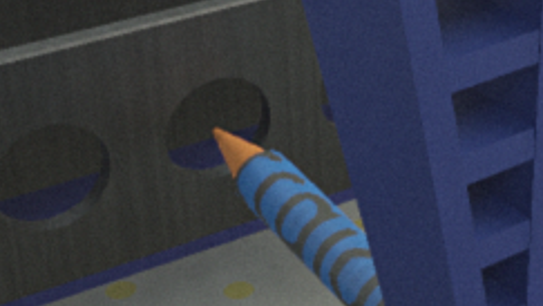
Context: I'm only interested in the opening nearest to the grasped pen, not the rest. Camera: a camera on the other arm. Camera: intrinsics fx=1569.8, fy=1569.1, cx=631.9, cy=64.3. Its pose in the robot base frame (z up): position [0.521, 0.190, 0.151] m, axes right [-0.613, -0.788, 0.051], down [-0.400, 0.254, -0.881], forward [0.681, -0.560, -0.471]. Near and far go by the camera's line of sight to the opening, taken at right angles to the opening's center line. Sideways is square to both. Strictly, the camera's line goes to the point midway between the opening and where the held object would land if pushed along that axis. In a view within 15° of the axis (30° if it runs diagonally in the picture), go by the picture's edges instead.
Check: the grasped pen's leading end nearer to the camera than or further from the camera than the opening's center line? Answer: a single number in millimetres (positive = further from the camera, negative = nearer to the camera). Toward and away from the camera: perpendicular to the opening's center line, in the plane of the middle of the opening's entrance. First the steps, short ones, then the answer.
Leading end at [215, 131], opening at [219, 128]
Gap along the axis ≈ 4.1 mm
Pushed straight in, it lands at [202, 118]
Its miss has a component of 18.9 px nearer to the camera
Scale that way ≈ 5.98 px/mm
Offset = 18.9 / 5.98 = 3.2 mm
Answer: -3.2
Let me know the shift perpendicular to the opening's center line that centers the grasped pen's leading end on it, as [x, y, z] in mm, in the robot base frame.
[0.0, -2.2, -2.3]
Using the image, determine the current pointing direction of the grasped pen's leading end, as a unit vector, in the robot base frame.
[1.00, 0.00, 0.00]
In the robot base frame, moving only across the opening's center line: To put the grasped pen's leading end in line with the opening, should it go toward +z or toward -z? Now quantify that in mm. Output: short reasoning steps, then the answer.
Move toward the bottom of the picture ≈ -0.6 mm, along [0.00, 0.84, -0.55]
Move further from the camera ≈ 3.2 mm, along [0.00, -0.55, -0.84]
z: -0.6 × -0.55 + 3.2 × -0.84 = -2.4 mm
Answer: -z, 2.4 mm
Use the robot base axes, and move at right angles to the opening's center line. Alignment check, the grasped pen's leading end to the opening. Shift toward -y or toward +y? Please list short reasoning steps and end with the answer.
Move toward the bottom of the picture ≈ -0.6 mm, along [0.00, 0.84, -0.55]
Move further from the camera ≈ 3.2 mm, along [0.00, -0.55, -0.84]
y: -0.6 × 0.84 + 3.2 × -0.55 = -2.3 mm
Answer: -y
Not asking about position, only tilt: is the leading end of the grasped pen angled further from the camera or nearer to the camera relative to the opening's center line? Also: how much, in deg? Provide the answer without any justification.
0°
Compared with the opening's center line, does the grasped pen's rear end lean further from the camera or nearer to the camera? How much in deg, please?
0°
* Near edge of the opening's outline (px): [186, 95]
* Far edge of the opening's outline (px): [250, 159]
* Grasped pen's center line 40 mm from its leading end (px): [364, 279]
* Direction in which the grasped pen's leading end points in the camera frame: [-0.61, -0.40, 0.68]
